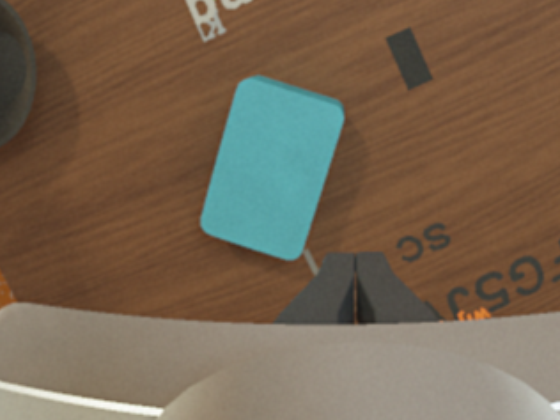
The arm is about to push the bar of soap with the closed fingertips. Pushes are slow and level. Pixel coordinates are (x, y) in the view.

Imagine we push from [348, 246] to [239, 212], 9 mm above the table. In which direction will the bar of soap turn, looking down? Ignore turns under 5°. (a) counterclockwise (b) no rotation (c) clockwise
c

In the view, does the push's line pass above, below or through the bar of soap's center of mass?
Below it

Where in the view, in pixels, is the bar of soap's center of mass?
[272, 166]

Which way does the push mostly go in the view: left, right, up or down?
left
